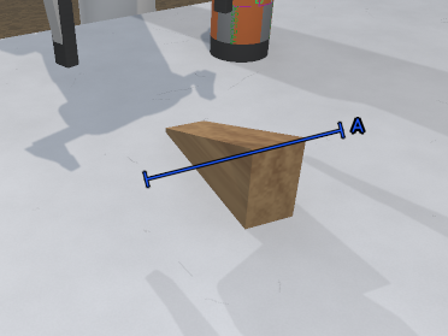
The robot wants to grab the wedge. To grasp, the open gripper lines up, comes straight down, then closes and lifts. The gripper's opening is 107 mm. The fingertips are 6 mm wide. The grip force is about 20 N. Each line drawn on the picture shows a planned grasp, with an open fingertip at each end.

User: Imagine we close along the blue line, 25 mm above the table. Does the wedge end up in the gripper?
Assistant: Yes.
